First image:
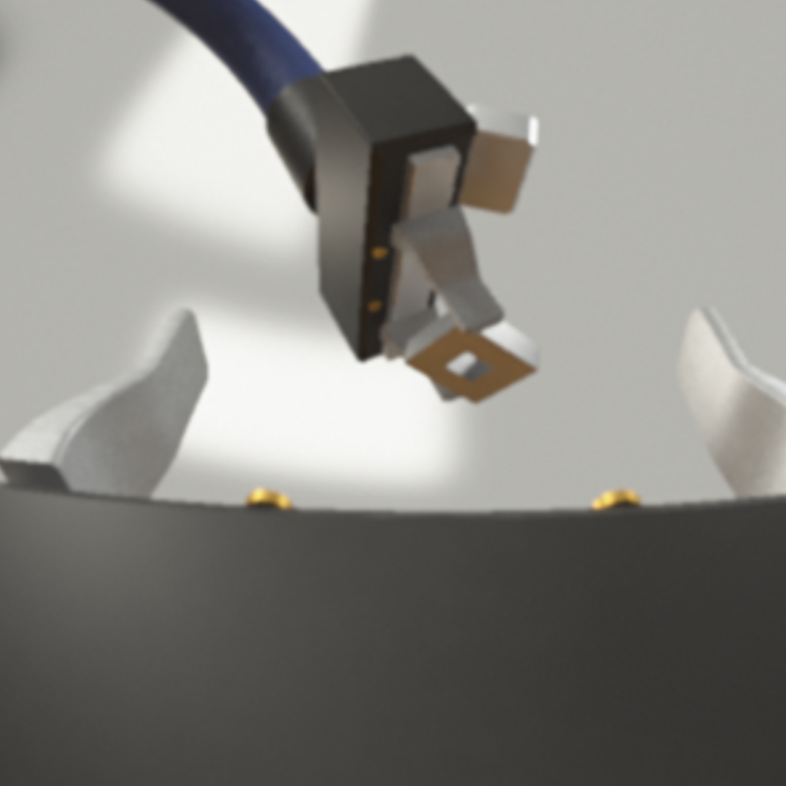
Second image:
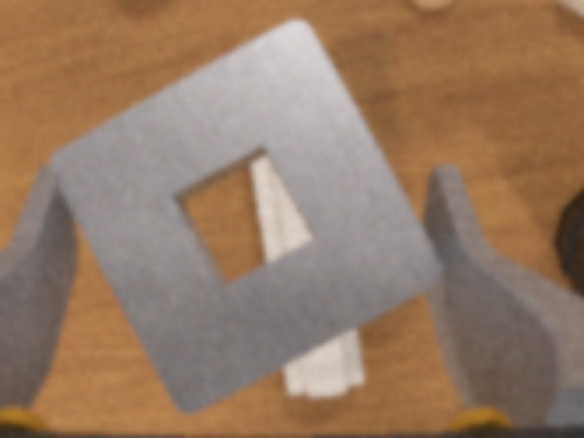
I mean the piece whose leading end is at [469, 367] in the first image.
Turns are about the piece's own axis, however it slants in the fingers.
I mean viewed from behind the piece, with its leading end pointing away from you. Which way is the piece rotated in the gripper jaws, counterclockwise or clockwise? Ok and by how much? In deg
28 degrees counterclockwise
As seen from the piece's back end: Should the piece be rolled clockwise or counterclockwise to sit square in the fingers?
Clockwise
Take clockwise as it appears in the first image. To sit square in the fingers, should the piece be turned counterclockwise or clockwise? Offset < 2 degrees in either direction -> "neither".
Counterclockwise
